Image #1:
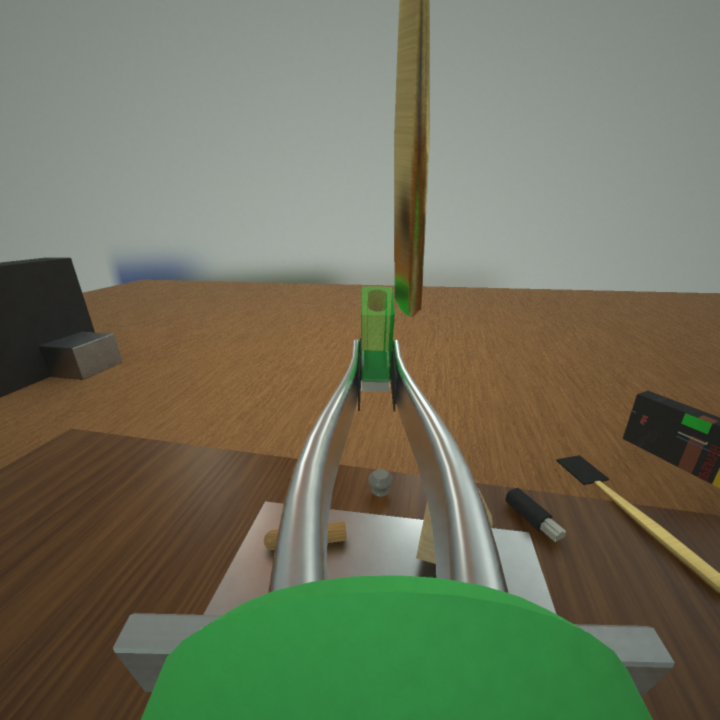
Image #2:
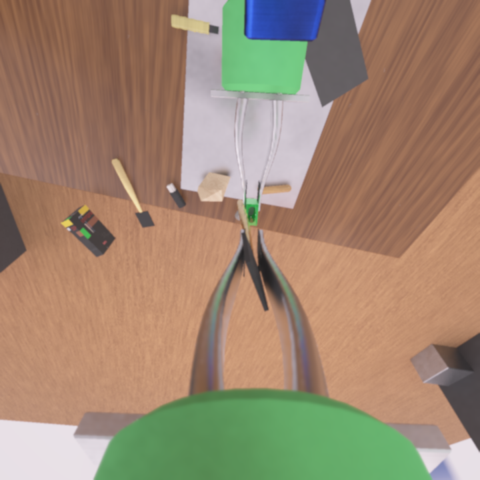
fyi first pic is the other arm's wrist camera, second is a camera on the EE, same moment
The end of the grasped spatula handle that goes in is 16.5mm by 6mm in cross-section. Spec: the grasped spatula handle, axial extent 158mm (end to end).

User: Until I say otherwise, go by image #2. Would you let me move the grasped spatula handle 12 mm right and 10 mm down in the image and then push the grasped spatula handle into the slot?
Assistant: No. Tilt the grasped spatula handle's rear end 3° left and 3° up in the image, pivoting on its leading end. Twist it 23° clockwise, as seen from its rear end. Then make that move, and push it straight in.

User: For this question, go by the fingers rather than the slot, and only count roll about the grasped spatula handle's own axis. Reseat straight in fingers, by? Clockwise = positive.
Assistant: +20°

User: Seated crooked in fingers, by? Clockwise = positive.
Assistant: -20°
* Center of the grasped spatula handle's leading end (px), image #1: (407, 311)
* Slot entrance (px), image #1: (377, 299)
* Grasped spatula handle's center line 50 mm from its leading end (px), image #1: (410, 174)
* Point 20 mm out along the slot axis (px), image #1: (378, 255)
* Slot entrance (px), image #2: (251, 214)
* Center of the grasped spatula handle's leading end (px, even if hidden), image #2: (241, 205)
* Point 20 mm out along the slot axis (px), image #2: (252, 219)
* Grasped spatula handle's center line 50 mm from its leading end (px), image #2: (244, 219)
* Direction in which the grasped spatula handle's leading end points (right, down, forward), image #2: [-0.04, -0.39, 0.92]
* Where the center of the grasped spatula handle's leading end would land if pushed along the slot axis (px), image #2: (241, 205)
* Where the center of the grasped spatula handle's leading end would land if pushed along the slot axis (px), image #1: (407, 312)

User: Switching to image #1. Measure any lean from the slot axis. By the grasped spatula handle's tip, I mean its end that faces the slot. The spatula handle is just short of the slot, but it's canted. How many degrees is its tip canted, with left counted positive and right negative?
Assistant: -4°
